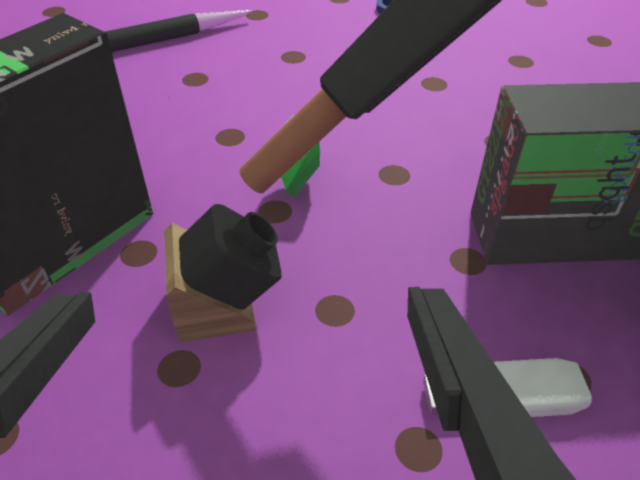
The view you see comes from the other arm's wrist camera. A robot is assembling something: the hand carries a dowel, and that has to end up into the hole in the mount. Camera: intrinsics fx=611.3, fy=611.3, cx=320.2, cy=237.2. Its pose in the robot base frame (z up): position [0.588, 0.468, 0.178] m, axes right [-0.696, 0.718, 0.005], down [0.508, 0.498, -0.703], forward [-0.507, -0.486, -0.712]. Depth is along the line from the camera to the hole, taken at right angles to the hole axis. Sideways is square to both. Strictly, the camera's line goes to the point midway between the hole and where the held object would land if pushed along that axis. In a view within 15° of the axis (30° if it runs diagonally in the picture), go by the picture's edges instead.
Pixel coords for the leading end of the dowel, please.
(252, 180)

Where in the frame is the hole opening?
(262, 228)

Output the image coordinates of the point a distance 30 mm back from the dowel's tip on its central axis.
(316, 119)

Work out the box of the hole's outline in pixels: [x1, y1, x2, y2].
[249, 214, 275, 242]

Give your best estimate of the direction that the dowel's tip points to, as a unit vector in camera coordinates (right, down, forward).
[-0.71, 0.59, 0.40]

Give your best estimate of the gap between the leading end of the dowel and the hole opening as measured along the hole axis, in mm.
8.4 mm

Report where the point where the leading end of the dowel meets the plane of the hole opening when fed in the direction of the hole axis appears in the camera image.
(235, 196)

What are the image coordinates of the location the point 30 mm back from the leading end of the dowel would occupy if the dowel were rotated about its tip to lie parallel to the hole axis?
(316, 119)

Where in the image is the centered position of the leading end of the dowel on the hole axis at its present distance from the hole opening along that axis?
(279, 213)

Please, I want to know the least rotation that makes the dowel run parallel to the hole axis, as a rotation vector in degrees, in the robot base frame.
[0, 0, 0]

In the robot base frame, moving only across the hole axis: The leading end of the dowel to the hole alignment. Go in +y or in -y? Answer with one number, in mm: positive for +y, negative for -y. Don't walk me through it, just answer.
11.9

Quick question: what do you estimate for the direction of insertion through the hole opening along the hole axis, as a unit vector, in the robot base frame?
[0.59, -0.40, -0.70]
